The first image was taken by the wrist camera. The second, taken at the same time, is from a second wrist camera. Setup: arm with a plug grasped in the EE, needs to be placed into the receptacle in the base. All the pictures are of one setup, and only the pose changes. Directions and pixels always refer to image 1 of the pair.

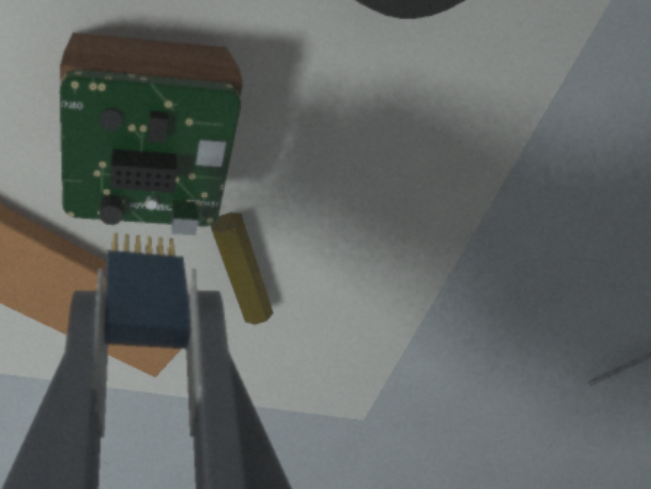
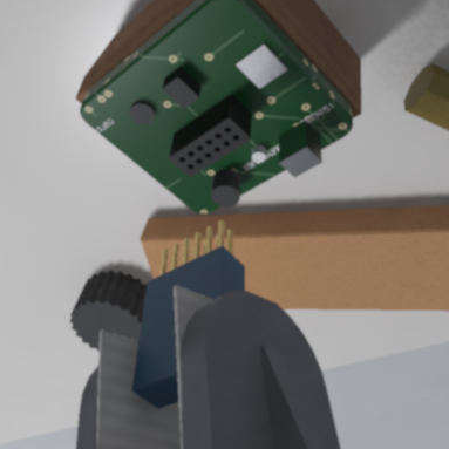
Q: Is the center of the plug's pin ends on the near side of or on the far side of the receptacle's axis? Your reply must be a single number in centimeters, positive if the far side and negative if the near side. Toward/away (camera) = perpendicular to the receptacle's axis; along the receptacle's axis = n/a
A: 0.01
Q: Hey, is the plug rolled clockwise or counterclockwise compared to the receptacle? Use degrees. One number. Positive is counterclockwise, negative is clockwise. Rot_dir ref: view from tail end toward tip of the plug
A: -4
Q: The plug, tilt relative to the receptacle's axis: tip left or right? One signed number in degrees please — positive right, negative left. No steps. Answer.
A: -3
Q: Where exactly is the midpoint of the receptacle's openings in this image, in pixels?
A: (143, 179)

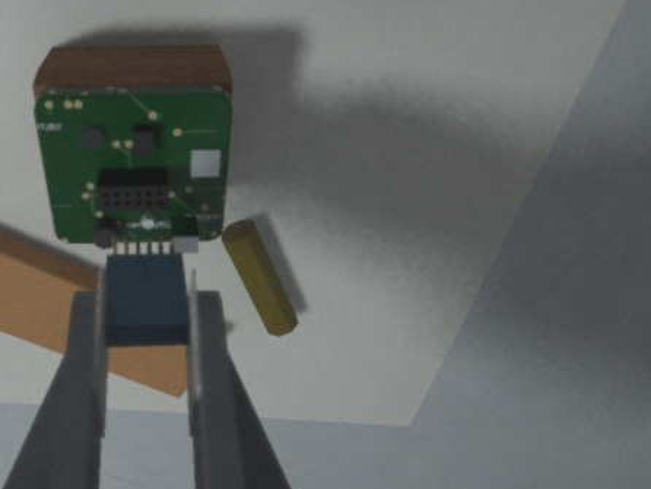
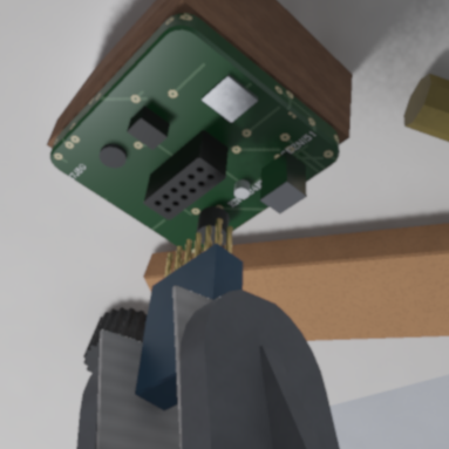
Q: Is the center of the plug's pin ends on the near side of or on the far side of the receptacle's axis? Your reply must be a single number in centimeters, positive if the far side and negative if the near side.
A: 0.34
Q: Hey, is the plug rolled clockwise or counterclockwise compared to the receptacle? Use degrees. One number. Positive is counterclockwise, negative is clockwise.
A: -2
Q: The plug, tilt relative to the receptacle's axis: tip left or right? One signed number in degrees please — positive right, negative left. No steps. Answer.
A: -2
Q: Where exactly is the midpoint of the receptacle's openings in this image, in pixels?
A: (133, 198)

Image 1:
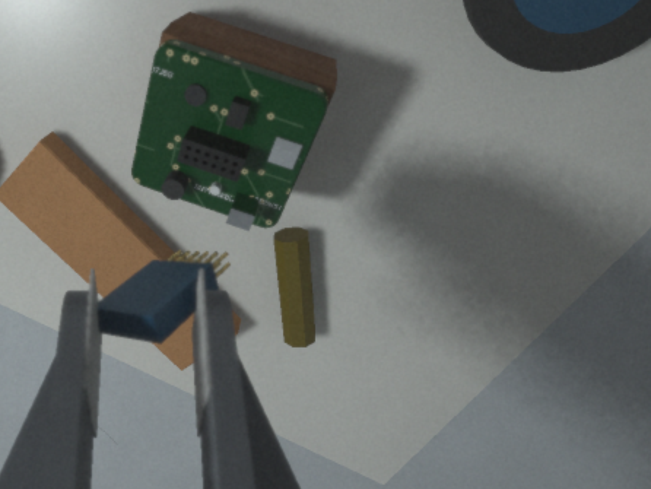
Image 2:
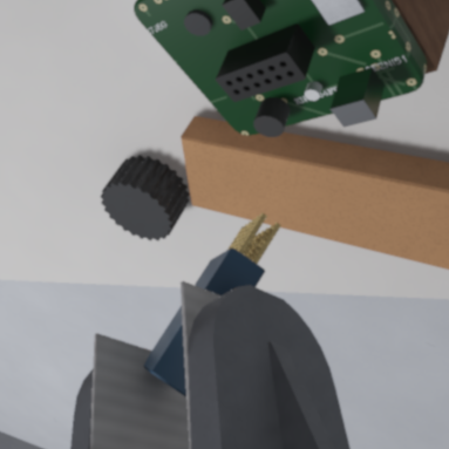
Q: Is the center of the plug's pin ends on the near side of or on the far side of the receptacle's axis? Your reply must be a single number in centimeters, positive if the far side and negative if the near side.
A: 0.50
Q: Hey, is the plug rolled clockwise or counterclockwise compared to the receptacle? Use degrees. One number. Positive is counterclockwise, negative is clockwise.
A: 33
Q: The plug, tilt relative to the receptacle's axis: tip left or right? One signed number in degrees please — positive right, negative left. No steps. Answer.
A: 20
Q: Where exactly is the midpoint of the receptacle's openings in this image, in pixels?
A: (210, 160)

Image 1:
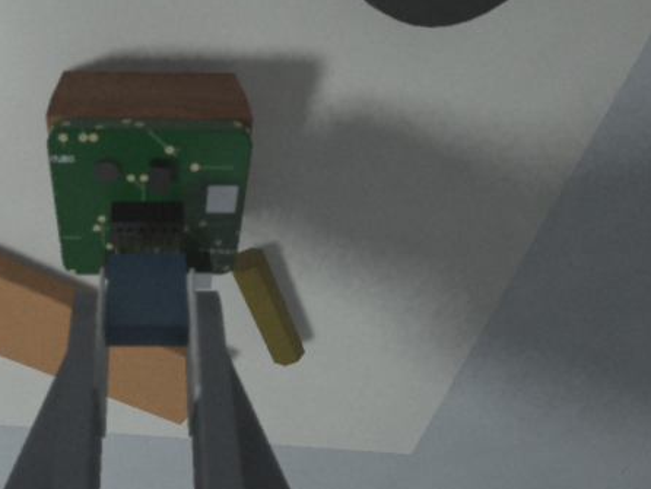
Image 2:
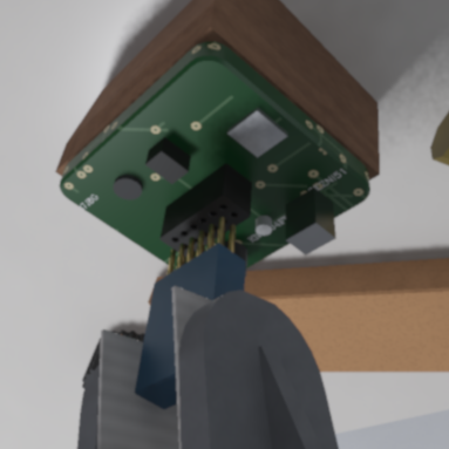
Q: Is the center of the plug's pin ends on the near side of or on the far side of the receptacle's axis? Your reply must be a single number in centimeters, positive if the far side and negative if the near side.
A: 0.00
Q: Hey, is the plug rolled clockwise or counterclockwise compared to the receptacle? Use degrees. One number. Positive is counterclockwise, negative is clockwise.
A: 0
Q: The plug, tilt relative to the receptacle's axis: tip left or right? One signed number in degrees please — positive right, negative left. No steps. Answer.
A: 0
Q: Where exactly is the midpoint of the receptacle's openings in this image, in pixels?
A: (147, 234)

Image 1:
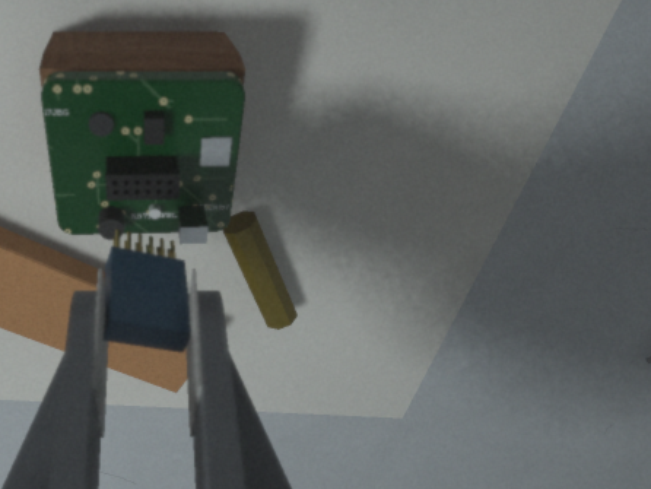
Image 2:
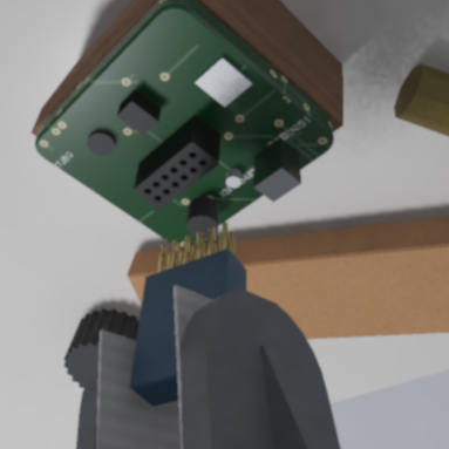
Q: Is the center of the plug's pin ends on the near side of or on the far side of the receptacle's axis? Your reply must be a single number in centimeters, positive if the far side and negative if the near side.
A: 0.69
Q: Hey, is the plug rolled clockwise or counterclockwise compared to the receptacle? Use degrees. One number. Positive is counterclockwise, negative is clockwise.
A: -16
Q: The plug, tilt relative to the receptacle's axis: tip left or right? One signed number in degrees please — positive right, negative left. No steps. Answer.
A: 0
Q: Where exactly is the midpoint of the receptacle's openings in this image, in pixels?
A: (142, 187)
